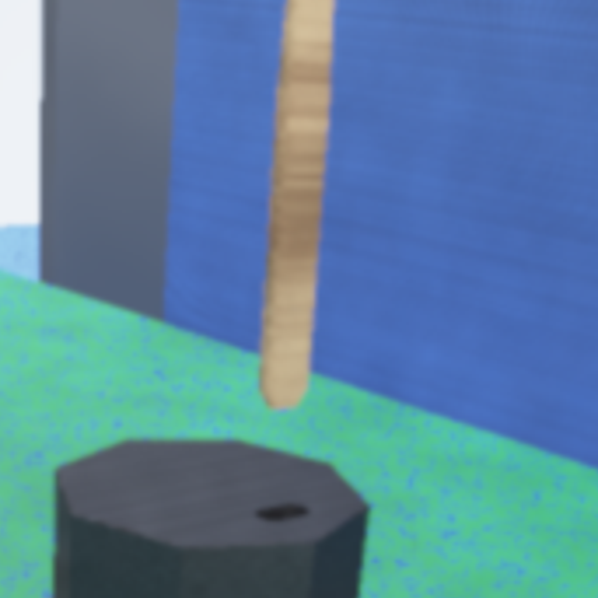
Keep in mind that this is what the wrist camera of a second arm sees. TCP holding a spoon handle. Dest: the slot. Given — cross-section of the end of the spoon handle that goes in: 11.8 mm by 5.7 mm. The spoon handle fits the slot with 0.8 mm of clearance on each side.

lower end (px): [281, 406]
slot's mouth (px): [282, 512]
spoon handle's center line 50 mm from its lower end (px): [298, 161]
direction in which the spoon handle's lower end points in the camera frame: [-0.08, 0.92, 0.37]
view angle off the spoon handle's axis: 75 deg
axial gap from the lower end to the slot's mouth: 24 mm
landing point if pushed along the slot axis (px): [272, 510]

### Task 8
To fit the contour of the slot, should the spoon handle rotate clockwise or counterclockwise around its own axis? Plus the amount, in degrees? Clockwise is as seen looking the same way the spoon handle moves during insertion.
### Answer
Unclear from this view: somewhere between 12 deg clockwise and 18 deg counterclockwise. A closer look or another angle would help.

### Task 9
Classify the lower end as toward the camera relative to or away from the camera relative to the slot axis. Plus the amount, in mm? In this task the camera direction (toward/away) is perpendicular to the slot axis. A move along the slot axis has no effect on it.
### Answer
0 mm
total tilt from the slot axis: 2 deg
